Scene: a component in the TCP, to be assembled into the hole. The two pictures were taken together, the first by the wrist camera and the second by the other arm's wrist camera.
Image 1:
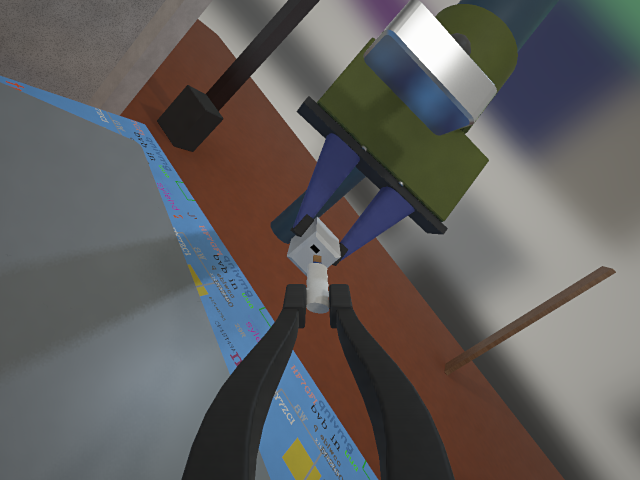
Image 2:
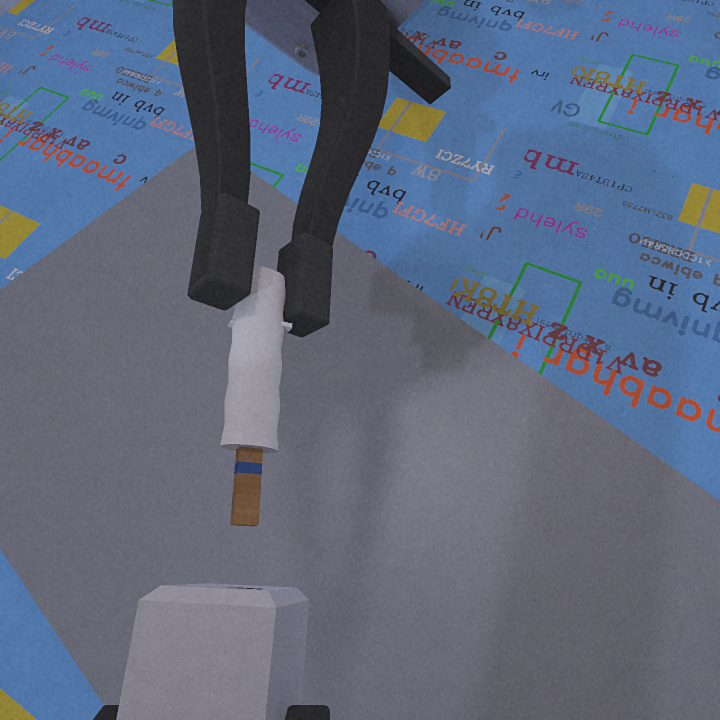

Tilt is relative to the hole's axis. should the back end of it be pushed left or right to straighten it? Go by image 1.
left
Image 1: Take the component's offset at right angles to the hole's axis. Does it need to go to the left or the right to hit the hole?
left
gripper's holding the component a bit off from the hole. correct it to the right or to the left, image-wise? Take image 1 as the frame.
to the left
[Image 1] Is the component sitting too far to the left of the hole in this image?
No
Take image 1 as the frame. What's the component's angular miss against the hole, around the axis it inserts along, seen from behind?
36 degrees counterclockwise
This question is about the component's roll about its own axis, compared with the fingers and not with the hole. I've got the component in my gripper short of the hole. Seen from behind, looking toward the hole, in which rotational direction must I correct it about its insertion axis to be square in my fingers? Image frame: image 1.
Counter-clockwise
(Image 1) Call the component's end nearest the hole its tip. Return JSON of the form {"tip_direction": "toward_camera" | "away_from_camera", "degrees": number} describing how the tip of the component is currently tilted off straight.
{"tip_direction": "toward_camera", "degrees": 4}
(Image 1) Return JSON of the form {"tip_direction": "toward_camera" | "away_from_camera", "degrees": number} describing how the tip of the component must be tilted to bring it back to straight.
{"tip_direction": "away_from_camera", "degrees": 4}
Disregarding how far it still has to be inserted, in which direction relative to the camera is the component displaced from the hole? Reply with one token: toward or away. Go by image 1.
away
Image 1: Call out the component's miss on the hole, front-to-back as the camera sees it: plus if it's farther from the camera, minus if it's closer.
+1 mm
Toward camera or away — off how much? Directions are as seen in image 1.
1 mm away from the camera.
